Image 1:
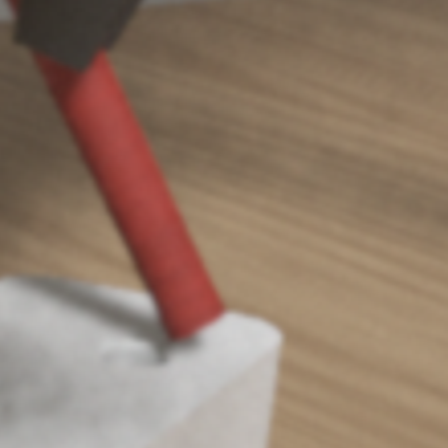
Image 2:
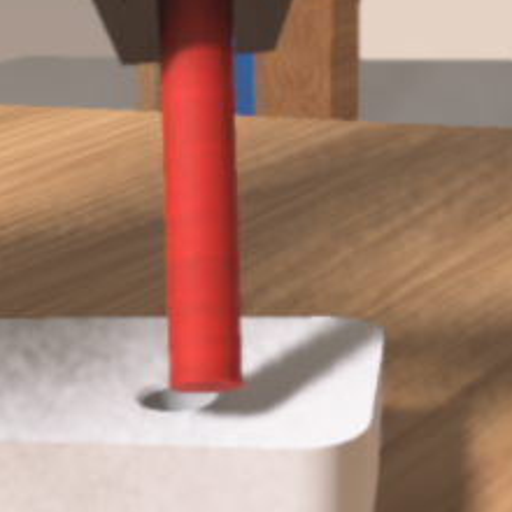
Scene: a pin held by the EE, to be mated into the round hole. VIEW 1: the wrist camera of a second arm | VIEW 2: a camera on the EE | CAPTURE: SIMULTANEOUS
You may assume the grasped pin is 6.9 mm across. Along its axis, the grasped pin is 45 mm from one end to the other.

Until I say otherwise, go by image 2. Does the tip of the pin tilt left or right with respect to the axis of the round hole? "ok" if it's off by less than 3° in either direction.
ok

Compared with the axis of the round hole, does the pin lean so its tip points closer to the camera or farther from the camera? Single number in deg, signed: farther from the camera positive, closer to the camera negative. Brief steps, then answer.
If it were straight, the pin would be seen about 68° from end-on
It's seen about 100° from end-on
Its back end leans 100 - 68 = 32° farther from the camera, so its tip points closer to the camera
So: -32

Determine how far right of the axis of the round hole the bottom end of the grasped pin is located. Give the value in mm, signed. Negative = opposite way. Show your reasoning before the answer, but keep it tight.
Tip at (205, 387), round hole at (176, 395)
Gap along the axis ≈ 3.1 mm
Pushed straight in, it lands at (207, 417)
Its miss has a component of 29.5 px right
Scale that way ≈ 10.35 px/mm
Offset = 29.5 / 10.35 = 2.9 mm
So: 2.9

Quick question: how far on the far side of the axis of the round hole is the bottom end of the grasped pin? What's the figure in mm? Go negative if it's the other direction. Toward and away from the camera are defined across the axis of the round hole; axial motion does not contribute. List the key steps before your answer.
Image 2: tip at (205, 387), round hole at (176, 395)
Image 1: tip at (198, 326), round hole at (135, 353)
Let g be the gap along the axis, d the offset away from image 2's camera, and s the offset to the right in image 2
s ≈ 2.8 mm
In image 2 it looks 0.6 mm out along the axis: 0.92 g + 0.38 d = 0.6
In image 1 it looks 6.4 mm across the axis (right is positive): -0.99 d + 0.16 s = 6.4
Solving: g = 3.1 mm, d = -6.0 mm
So: -6.0
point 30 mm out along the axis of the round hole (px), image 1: (165, 74)
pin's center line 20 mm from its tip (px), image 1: (117, 157)
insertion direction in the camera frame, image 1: [-0.05, 0.88, 0.47]
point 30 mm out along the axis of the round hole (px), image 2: (157, 73)
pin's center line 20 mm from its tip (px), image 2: (200, 176)
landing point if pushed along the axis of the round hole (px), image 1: (195, 353)

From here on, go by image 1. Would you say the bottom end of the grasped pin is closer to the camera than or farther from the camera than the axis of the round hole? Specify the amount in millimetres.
1.9 mm farther
